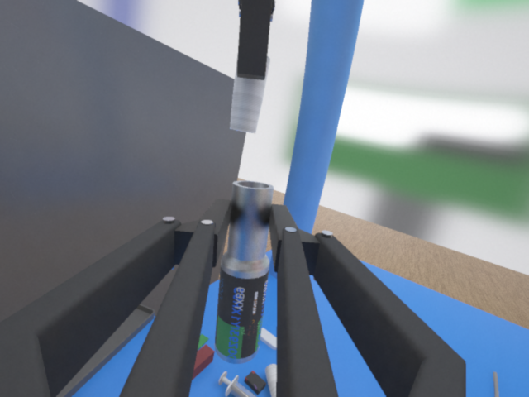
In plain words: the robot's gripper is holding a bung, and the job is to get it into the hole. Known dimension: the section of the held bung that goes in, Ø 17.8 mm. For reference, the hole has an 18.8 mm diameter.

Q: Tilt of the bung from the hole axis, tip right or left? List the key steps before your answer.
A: Tip at (242,131)
20 mm back along its center line: (248,96)
If it were straight, that would be at (245,96)
The difference has a component of 2.3 px right
At about 1.71 px/mm, that's 2.3 / 1.71 = 1.3 mm
Its rear end leans asin(1.3 / 20) = 4° that way, so its tip points left
Answer: left
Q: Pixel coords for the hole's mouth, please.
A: (253,184)
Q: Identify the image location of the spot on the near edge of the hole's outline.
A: (253,187)
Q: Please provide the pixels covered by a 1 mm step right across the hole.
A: 1.7
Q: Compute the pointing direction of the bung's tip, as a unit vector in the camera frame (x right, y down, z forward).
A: [-0.18, 0.96, 0.22]
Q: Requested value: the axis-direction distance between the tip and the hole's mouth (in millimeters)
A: 29.5 mm
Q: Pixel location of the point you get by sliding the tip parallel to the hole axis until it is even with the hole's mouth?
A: (238,179)
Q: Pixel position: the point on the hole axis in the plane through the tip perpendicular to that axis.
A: (258,132)
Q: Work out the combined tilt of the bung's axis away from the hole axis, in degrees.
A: 4°
